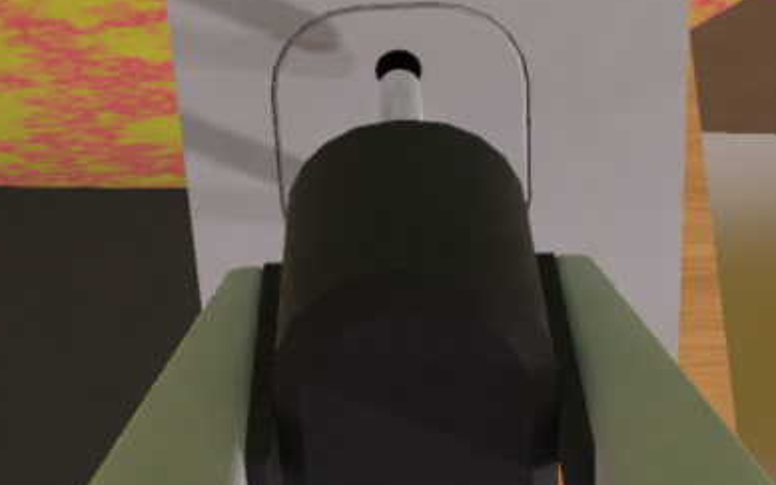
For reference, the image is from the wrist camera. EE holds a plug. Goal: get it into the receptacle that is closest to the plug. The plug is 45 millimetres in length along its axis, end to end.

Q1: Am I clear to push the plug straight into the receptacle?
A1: Yes. It's lined up and straight, so push it straight in.
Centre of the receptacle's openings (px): (402, 146)
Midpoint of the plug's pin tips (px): (403, 163)
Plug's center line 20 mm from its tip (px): (409, 272)
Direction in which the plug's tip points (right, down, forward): [0.04, -0.39, 0.92]
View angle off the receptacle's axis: 31 degrees
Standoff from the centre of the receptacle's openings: 4 mm
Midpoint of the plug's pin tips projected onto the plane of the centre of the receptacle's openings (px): (402, 145)
